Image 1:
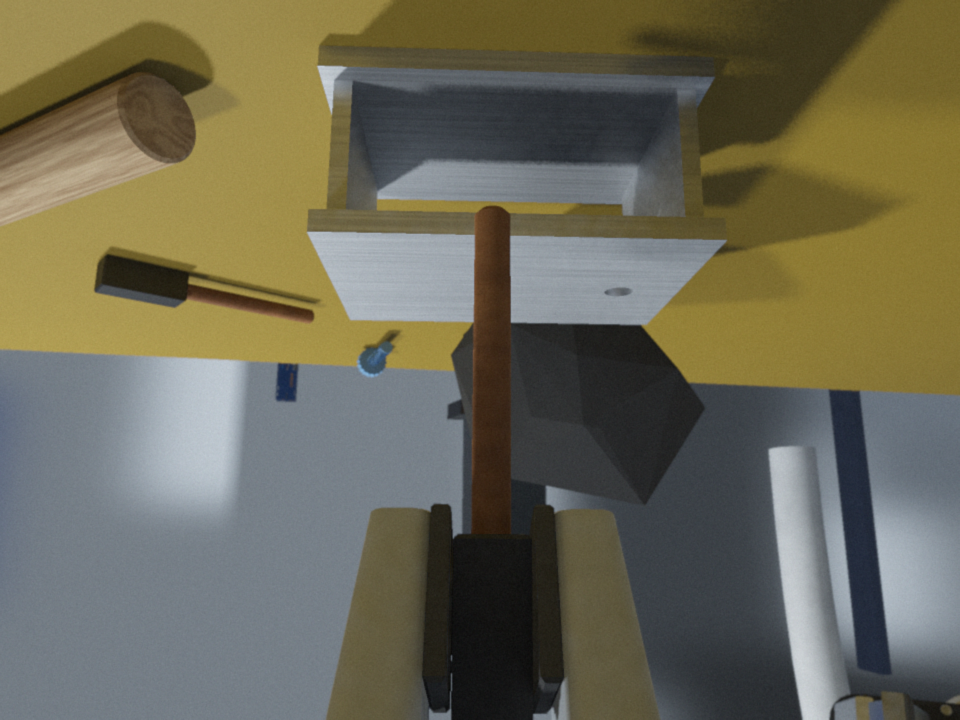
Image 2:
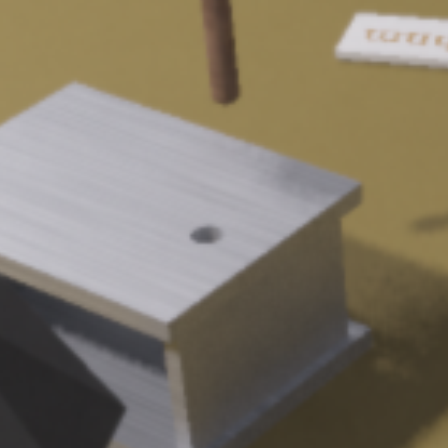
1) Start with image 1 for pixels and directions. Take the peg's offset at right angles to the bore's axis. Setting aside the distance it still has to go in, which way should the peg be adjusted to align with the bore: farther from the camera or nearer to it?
Farther
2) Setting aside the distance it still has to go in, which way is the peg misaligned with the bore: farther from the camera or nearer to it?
Nearer
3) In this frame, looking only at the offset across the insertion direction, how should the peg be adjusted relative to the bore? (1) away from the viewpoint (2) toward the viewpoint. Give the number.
1
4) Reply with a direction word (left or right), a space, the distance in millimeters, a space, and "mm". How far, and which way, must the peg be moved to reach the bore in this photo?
right 19.5 mm
